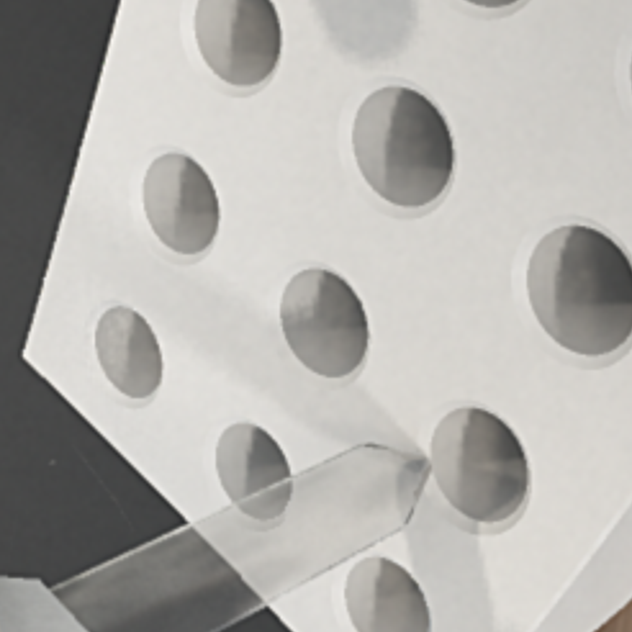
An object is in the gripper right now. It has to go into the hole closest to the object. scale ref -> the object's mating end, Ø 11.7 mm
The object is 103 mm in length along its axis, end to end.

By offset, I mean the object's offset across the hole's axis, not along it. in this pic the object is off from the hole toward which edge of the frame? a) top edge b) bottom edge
a
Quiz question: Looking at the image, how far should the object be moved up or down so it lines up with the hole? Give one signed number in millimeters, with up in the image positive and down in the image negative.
-3.3 mm
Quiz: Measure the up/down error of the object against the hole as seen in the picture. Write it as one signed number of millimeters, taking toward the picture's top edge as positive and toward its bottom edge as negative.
+3.3 mm
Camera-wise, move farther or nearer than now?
Nearer
